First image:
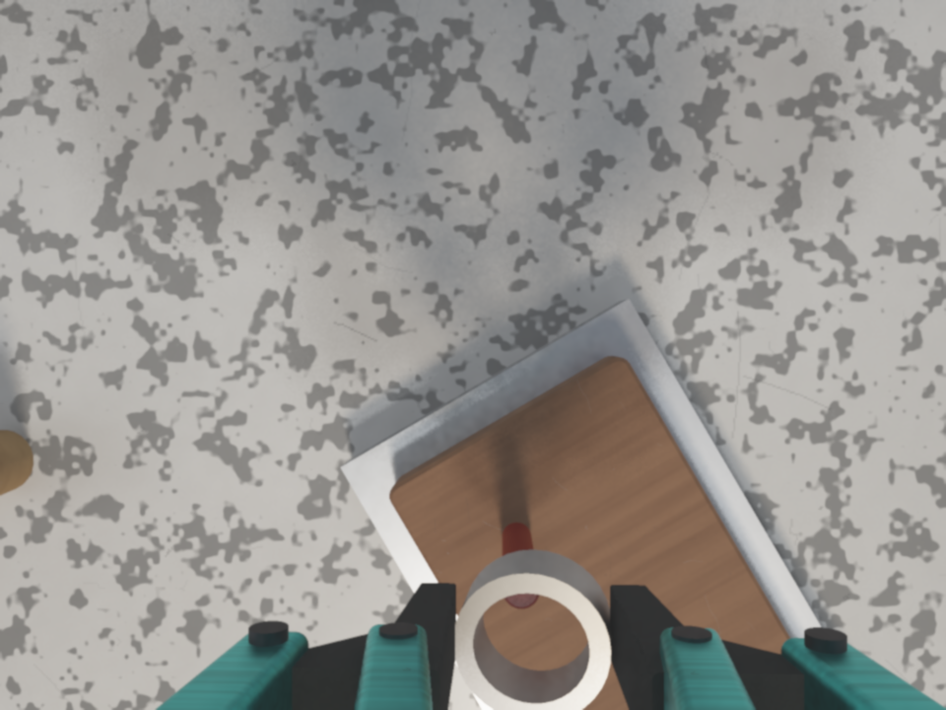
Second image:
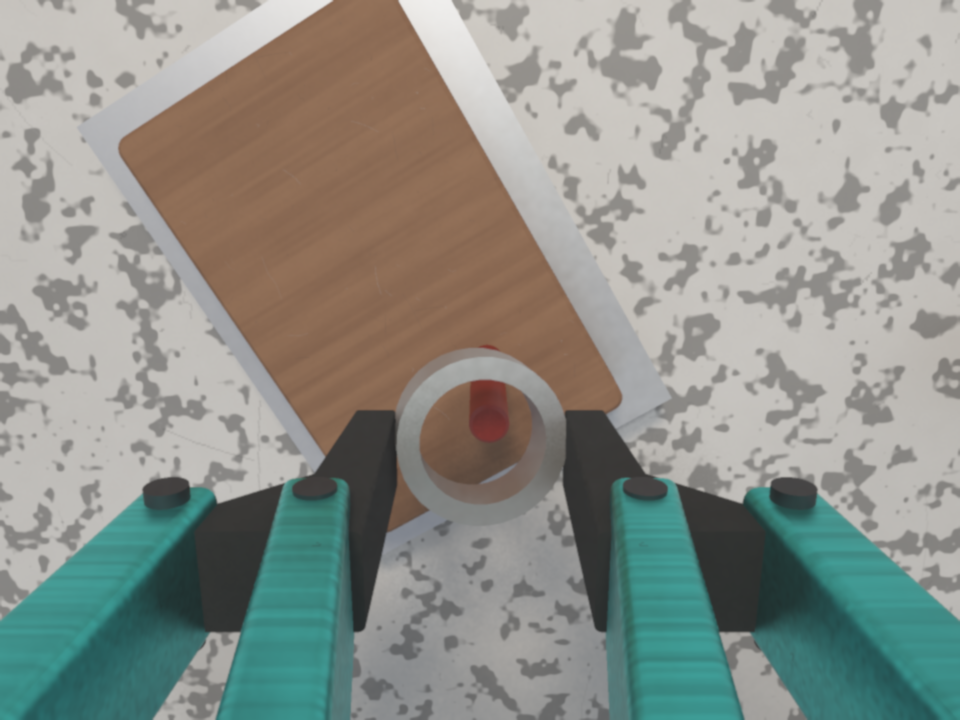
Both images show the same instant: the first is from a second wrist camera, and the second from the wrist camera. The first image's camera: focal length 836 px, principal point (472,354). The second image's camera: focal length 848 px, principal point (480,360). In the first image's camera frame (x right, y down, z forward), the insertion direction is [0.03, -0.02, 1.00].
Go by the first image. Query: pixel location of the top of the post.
(521,591)
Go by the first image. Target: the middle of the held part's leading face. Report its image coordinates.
(537,619)
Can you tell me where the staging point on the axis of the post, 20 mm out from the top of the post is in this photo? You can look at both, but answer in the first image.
(524,634)
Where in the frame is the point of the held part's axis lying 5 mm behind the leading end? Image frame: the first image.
(533,634)
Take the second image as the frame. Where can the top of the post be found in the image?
(489,425)
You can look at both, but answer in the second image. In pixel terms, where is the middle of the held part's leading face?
(473,426)
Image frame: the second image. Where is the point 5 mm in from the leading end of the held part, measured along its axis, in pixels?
(478,434)
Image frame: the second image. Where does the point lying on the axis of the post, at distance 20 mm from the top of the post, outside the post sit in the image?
(490,476)
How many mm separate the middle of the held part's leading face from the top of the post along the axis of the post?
7.1 mm
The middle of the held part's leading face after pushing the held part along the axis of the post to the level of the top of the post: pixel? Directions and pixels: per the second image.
(474,411)
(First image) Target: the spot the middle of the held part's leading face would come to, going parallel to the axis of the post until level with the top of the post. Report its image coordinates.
(535,605)
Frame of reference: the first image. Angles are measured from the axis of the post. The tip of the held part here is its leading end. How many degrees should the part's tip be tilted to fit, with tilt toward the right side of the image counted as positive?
-9°
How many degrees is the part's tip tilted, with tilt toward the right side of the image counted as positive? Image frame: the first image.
9°
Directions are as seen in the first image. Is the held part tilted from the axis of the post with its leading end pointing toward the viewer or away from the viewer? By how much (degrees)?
toward, 6°
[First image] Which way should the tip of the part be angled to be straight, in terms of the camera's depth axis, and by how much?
Away from the camera, 6°
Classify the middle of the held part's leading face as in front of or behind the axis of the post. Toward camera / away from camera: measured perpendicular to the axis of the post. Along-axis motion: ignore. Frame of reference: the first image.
behind
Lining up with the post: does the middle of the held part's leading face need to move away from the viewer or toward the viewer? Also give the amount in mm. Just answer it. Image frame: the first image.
toward, 2.5 mm
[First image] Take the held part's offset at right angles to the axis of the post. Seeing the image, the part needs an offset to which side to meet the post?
The left
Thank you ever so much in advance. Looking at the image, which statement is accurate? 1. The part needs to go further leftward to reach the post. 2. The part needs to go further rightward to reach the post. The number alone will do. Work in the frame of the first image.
1
